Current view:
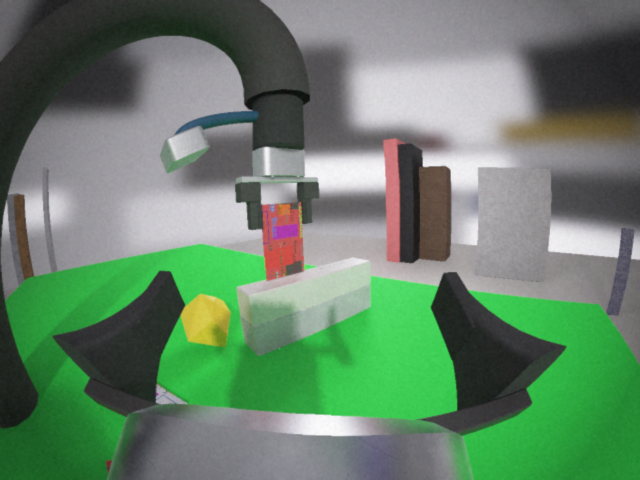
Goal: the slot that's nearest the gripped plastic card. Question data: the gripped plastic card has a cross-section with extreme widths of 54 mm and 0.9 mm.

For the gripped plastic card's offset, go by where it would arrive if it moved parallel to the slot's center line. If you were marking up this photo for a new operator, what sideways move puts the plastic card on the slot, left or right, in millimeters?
Left, 2 mm
